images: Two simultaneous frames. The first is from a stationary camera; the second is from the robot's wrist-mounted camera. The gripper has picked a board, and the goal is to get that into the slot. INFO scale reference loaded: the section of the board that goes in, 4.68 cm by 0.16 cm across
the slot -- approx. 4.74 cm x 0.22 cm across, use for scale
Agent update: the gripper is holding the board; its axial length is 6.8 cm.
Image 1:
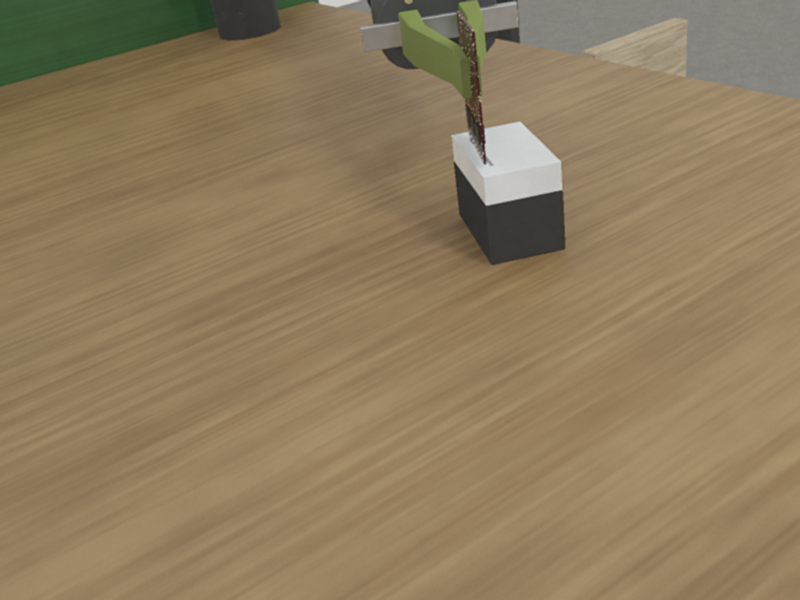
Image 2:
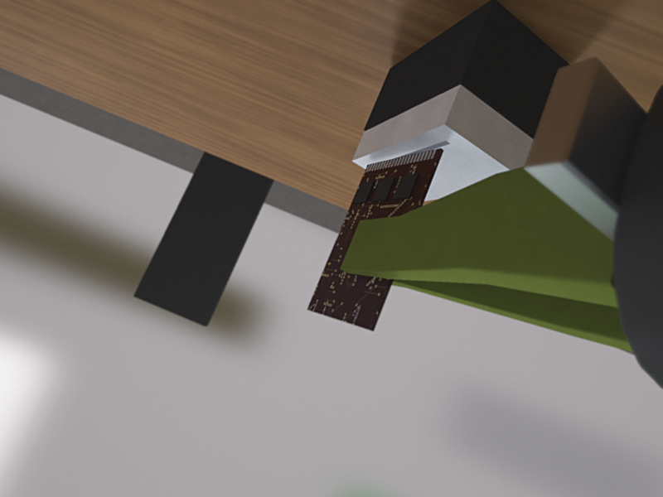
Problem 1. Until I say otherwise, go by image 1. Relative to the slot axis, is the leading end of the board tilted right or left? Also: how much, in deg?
0.0°

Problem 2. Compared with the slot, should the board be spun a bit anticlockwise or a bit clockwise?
anticlockwise

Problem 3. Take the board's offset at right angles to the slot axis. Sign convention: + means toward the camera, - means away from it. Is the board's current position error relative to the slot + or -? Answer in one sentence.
The error is +.

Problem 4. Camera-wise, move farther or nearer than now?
Farther
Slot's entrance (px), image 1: (480, 150)
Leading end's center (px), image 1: (477, 149)
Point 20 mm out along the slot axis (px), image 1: (476, 115)
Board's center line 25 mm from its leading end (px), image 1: (473, 104)
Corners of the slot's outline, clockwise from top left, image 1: (467, 137), (470, 136), (494, 165), (490, 166)
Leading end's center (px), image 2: (401, 157)
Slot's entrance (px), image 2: (410, 155)
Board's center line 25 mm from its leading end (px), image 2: (378, 214)
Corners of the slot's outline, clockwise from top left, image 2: (377, 163), (446, 140), (450, 143), (381, 166)
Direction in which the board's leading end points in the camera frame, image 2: [0.38, -0.91, 0.18]
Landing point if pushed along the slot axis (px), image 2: (403, 153)
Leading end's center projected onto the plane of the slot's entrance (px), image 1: (477, 152)

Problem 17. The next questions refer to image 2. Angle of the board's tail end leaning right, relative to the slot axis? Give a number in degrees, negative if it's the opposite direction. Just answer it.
0.0
